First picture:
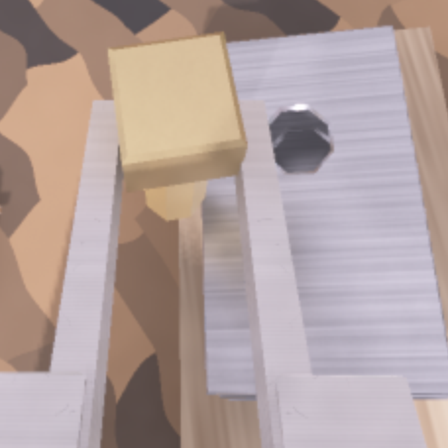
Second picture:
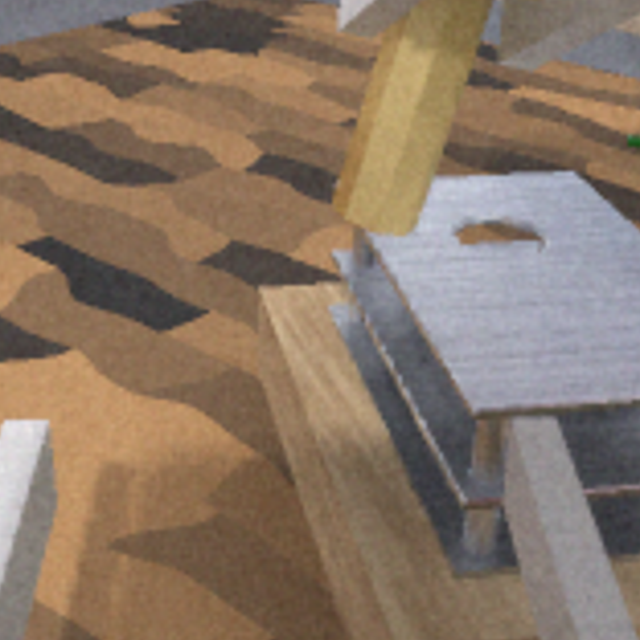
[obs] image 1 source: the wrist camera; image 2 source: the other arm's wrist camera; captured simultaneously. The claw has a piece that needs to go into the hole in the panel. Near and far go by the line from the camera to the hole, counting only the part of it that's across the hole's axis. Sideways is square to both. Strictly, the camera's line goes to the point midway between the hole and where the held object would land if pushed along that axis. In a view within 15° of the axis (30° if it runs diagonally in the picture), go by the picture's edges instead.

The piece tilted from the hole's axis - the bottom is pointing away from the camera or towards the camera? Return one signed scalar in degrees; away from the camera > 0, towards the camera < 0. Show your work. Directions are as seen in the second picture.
If it were straight, the piece would be seen about 66° from end-on
It's seen about 69° from end-on
Its upper end leans 69 - 66 = 3° away from the camera, so its bottom points towards the camera
Final answer: -3

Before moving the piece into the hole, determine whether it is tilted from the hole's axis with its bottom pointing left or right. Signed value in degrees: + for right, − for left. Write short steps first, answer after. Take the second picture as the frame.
Bottom at (373, 217)
30 mm back along its center line: (429, 46)
If it were straight, that would be at (386, 41)
The difference has a component of 43.0 px right
At about 6.51 px/mm, that's 43.0 / 6.51 = 6.6 mm
Its upper end leans asin(6.6 / 30) = 13° that way, so its bottom points left
Final answer: -13

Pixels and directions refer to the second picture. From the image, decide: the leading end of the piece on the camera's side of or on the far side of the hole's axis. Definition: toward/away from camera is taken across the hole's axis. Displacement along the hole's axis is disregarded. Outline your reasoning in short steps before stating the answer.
The second picture: bottom at (373, 217), hole at (500, 234)
The first picture: bottom at (174, 189), hole at (297, 139)
Let g be the gap along the axis, d the offset away from the second picture's camera, and s the offset to the right in the second picture
s ≈ -21.7 mm
In the second picture it looks 0.3 mm out along the axis: 0.91 g + 0.42 d + 0.02 s = 0.3
In the first picture it looks -3.1 mm out along the axis: 0.32 g + 0.8 d - 0.51 s = -3.1
Solving: g = 11.0 mm, d = -22.1 mm
Final answer: camera's side
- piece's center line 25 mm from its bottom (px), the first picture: (174, 157)
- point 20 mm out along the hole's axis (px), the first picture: (287, 110)
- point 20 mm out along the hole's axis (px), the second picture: (512, 132)
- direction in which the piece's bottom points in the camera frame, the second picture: [-0.25, 0.90, 0.35]
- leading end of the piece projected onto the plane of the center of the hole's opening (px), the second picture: (369, 277)
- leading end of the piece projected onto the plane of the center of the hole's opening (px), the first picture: (184, 201)
